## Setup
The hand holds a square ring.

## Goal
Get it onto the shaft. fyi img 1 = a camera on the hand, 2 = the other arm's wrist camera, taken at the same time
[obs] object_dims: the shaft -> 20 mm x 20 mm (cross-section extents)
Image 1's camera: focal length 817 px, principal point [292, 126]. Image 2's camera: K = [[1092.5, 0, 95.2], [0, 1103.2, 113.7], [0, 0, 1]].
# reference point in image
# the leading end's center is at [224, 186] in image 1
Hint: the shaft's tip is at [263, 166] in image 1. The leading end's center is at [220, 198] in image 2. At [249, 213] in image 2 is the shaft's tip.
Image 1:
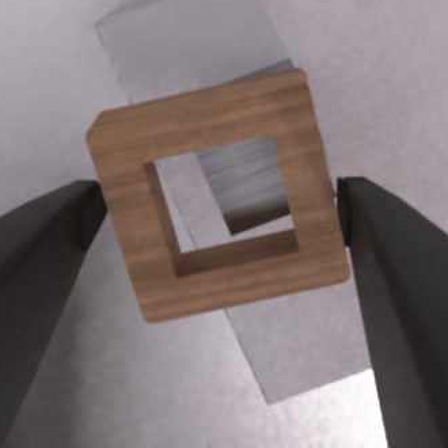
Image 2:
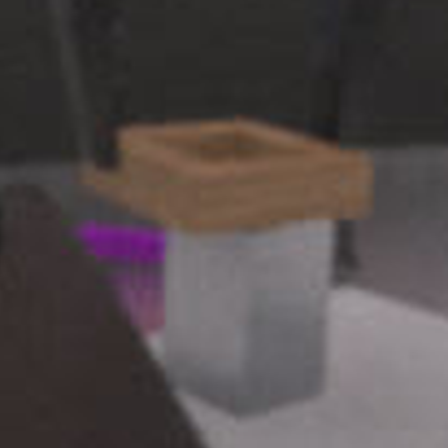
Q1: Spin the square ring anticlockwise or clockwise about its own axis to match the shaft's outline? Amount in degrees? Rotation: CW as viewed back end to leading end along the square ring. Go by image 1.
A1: Anticlockwise, 8°

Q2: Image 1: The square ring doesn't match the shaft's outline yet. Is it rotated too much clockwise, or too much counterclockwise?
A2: It's rotated too much clockwise.

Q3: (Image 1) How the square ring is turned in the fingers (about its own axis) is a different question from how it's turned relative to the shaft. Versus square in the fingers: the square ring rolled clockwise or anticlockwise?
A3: Anticlockwise

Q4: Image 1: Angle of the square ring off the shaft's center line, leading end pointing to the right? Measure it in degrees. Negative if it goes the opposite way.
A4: 0

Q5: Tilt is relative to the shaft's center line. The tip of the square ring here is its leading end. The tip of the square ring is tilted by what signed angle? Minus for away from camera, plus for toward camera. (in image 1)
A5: +2°

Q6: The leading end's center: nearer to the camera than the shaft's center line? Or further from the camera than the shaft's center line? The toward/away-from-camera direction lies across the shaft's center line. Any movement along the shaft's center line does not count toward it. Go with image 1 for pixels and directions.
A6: Further
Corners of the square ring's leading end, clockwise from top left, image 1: [93, 112], [304, 65], [347, 255], [152, 298]
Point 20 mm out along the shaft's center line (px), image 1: [263, 210]
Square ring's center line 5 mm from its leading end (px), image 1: [223, 198]
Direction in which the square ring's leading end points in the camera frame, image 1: [-0.04, -0.31, 0.95]
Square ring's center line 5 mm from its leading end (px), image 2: [222, 169]
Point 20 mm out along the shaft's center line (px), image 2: [254, 97]
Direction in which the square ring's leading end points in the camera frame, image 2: [-0.04, 0.98, 0.17]
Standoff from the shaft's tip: 3.4 mm
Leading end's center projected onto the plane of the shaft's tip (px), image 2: [220, 218]
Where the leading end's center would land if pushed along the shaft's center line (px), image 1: [225, 179]

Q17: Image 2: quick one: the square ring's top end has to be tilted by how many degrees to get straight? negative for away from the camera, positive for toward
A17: -2°

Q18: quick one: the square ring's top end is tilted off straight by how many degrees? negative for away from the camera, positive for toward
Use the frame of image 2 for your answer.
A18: +2°
